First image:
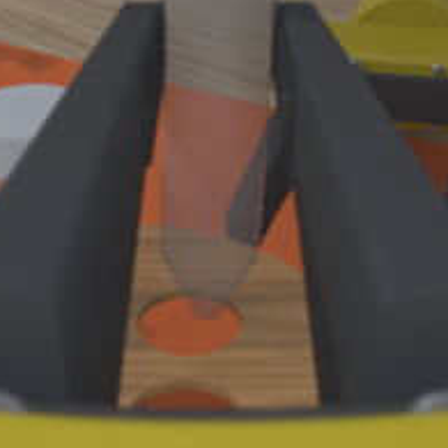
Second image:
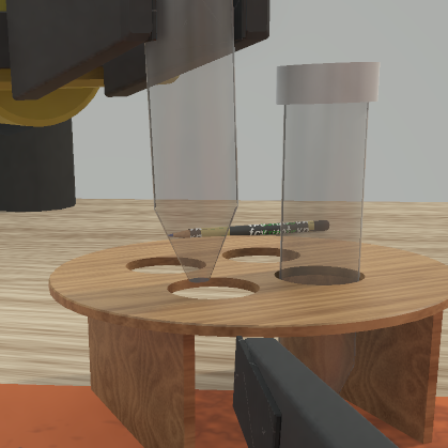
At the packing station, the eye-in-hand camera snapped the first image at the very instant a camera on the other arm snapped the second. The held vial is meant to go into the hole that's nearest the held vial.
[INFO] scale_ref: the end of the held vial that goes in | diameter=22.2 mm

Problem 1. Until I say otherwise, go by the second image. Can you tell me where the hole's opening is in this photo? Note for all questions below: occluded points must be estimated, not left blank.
(213, 287)
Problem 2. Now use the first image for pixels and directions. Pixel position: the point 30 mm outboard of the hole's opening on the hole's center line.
(186, 221)
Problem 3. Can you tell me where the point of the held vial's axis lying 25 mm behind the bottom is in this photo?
(210, 230)
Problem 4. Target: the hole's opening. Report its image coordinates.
(189, 320)
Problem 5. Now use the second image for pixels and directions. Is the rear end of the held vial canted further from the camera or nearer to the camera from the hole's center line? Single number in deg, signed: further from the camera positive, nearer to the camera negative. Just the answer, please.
-1
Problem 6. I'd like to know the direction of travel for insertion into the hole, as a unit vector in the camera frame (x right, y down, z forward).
[0.03, 0.96, 0.28]
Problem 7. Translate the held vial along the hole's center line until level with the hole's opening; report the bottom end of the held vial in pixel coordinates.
(199, 289)
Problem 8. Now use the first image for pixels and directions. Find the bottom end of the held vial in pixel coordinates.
(206, 313)
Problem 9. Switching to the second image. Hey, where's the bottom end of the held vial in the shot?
(199, 280)
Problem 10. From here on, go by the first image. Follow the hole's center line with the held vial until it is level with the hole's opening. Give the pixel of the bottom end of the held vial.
(206, 321)
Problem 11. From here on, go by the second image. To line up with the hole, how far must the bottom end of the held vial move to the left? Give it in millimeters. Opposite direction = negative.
-3.8
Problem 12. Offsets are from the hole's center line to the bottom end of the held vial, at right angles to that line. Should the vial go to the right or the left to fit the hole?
It should go to the right.
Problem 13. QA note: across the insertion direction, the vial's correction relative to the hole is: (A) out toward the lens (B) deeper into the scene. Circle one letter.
B
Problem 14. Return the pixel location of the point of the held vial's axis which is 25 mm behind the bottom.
(195, 187)
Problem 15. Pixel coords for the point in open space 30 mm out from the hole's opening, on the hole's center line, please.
(213, 176)
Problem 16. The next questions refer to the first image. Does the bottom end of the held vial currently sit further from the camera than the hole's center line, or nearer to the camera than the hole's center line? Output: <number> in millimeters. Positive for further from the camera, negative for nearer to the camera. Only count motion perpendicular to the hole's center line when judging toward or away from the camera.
-0.2
